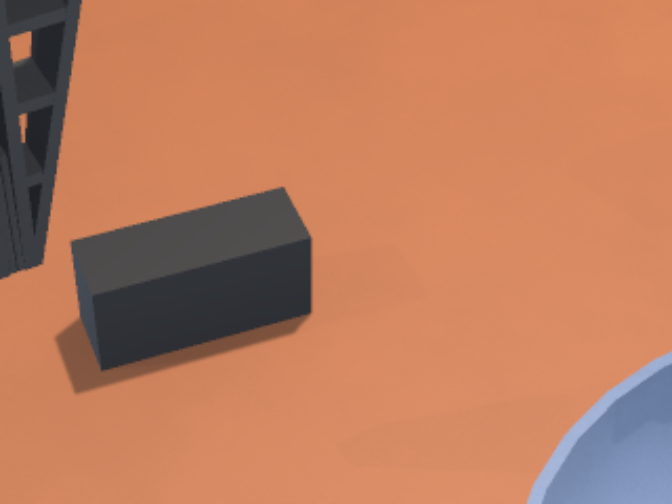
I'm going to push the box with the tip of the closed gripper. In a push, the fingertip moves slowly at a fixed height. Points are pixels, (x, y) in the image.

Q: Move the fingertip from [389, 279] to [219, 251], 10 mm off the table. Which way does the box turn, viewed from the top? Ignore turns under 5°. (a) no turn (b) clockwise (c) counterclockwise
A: c
